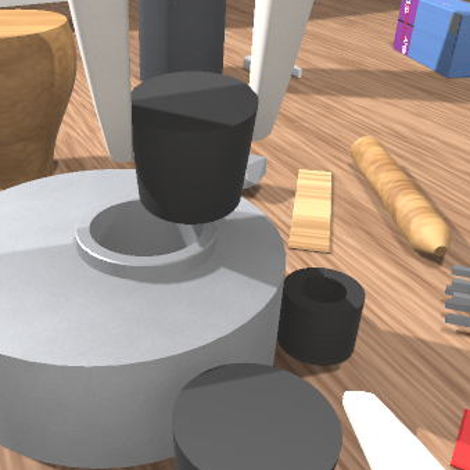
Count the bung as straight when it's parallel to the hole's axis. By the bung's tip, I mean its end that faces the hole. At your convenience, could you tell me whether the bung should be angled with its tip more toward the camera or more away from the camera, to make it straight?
Toward

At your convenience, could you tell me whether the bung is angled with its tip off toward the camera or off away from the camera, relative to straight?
Away

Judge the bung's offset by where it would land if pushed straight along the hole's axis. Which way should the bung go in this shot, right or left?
It should go left.

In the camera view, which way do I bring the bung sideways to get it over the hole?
To the left

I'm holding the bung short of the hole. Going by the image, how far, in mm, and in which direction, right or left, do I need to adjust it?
12.7 mm, left

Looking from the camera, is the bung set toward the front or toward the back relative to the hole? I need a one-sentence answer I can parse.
It is set toward the back.
